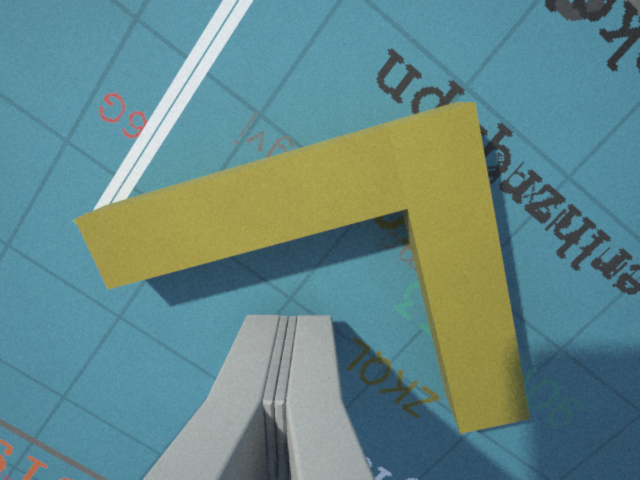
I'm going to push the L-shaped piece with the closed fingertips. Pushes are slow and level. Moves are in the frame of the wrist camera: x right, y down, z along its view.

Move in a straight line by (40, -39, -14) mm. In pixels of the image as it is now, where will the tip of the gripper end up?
(468, 188)

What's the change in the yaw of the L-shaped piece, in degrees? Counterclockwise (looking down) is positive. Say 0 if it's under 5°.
17
